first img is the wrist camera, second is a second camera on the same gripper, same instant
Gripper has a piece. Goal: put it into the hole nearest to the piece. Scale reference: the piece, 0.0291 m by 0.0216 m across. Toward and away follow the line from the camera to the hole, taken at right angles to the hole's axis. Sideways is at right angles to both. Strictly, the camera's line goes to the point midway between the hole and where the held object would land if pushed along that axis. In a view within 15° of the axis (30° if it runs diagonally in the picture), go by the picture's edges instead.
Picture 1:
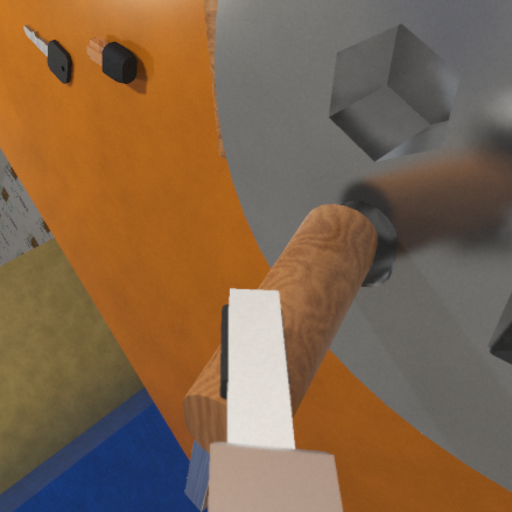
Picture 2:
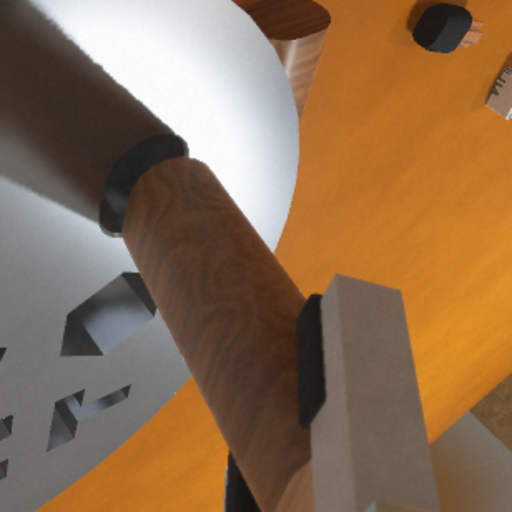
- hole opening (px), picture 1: [358, 244]
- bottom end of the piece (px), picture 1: [338, 242]
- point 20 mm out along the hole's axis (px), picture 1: [319, 274]
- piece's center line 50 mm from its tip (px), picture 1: [267, 362]
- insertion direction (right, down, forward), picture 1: [0.77, -0.45, 0.45]
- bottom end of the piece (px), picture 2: [169, 209]
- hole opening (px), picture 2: [144, 187]
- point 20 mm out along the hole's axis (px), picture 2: [195, 245]
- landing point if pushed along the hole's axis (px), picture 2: [153, 192]
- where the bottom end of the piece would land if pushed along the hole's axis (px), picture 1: [350, 233]
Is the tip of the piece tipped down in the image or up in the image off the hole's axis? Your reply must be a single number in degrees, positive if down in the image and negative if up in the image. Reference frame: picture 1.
-15
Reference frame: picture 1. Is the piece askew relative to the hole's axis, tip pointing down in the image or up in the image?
up
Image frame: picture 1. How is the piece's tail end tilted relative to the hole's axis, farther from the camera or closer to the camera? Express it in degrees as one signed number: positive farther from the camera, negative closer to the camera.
-3
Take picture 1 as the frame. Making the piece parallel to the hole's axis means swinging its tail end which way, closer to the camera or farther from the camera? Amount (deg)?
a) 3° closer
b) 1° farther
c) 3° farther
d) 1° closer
c
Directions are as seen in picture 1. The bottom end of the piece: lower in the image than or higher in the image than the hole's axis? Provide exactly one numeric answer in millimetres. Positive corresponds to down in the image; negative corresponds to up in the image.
-4.1
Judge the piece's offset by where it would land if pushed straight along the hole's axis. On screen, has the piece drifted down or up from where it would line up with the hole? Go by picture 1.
Up
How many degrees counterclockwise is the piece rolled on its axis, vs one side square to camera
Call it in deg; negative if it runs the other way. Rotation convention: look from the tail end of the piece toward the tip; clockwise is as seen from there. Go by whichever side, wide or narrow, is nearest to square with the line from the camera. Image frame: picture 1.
14
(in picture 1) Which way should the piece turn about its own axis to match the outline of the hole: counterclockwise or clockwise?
counterclockwise
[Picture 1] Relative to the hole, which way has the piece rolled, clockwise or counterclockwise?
clockwise
